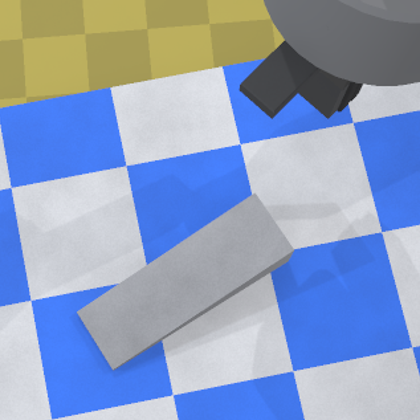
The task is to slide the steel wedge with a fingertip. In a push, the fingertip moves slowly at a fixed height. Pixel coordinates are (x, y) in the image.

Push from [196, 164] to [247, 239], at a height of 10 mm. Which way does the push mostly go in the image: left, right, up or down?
down

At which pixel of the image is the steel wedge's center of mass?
[205, 270]

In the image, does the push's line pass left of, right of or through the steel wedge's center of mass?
Right of it

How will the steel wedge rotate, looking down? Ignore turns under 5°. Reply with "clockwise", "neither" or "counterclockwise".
clockwise
